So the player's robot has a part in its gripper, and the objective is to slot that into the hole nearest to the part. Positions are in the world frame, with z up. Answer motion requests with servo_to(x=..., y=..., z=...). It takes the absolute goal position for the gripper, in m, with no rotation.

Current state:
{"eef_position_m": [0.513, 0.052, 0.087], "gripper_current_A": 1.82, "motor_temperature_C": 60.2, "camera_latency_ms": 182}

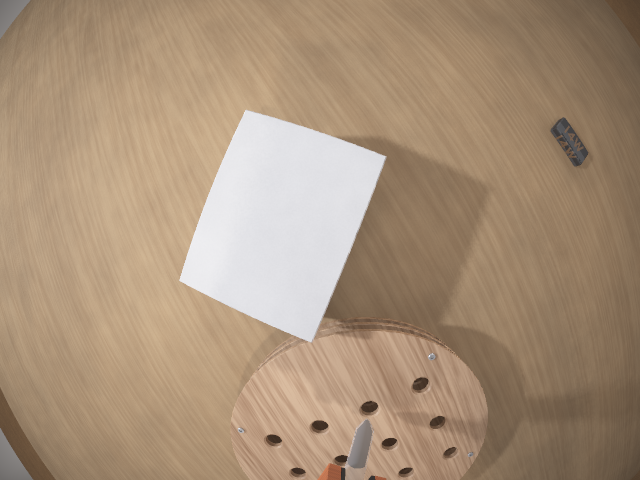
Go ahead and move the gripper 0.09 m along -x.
servo_to(x=0.423, y=0.052, z=0.087)
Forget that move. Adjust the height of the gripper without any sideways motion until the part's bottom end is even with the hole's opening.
servo_to(x=0.513, y=0.052, z=0.075)
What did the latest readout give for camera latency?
182 ms
